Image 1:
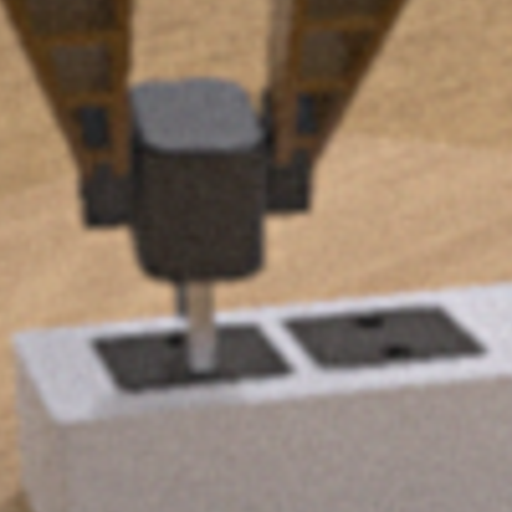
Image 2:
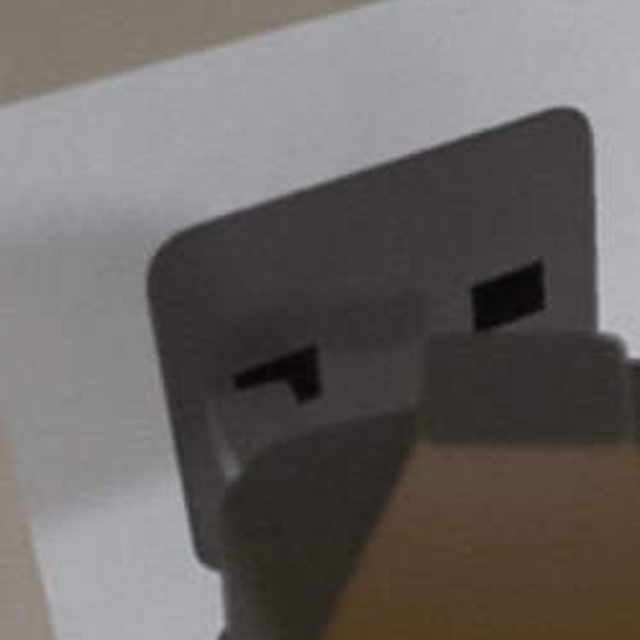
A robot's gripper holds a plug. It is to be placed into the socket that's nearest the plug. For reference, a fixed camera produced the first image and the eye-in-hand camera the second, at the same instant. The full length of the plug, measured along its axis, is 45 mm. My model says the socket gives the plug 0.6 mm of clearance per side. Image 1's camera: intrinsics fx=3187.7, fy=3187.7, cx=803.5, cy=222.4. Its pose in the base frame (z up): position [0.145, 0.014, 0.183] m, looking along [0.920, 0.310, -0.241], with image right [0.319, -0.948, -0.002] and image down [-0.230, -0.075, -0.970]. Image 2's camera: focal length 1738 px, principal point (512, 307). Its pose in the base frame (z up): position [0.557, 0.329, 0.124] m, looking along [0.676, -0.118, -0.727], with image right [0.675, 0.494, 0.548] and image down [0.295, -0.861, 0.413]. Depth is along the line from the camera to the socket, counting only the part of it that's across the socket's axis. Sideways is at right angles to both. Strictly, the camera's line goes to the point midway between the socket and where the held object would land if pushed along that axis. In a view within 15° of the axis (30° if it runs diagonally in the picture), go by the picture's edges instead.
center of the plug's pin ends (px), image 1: (192, 339)
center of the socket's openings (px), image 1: (190, 356)
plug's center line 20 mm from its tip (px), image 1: (193, 240)
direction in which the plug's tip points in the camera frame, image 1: [-0.09, 0.92, 0.39]
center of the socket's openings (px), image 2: (397, 340)
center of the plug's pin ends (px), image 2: (379, 378)
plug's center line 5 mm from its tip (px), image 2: (401, 411)
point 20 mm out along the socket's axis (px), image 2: (531, 455)
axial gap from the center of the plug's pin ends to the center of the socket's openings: 4.4 mm
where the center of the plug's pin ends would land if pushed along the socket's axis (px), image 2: (353, 354)
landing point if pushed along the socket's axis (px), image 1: (193, 362)
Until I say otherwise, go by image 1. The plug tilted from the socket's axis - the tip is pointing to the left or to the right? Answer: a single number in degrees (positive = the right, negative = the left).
-3
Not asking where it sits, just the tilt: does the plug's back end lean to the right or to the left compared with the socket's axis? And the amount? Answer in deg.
3° right
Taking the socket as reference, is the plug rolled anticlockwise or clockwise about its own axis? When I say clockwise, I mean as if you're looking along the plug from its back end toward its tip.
clockwise
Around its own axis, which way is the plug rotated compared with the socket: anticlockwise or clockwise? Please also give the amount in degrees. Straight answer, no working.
3° clockwise
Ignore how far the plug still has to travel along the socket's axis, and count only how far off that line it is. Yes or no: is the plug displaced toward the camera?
Yes
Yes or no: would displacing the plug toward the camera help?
No
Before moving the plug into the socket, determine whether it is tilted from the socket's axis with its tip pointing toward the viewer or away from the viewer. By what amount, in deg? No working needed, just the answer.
10° away
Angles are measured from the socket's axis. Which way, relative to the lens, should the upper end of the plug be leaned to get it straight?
Away from the lens
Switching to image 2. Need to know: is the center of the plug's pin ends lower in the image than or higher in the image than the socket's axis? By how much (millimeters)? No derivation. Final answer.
3.3 mm lower
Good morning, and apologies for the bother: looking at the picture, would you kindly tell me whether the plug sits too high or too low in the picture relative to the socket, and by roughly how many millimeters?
Too low, by 3.3 mm
